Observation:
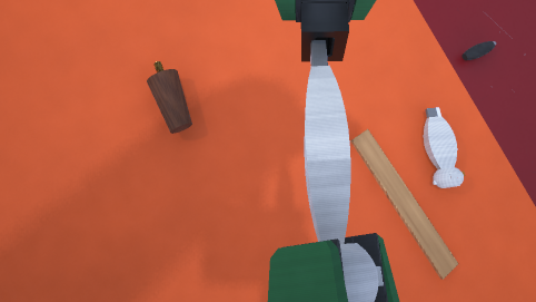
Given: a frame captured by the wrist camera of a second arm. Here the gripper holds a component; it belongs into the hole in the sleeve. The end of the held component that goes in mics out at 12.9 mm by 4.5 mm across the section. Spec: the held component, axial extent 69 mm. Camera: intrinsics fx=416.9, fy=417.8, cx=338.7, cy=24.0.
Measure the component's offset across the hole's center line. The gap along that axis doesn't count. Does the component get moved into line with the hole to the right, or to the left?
right
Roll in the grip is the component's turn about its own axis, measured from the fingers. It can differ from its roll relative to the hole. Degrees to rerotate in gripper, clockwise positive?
-27°
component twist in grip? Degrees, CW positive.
+27°
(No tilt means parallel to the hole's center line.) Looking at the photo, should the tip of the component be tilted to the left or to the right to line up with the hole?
To the right.
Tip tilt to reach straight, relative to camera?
2° toward the camera.
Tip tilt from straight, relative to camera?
2° away from the camera.
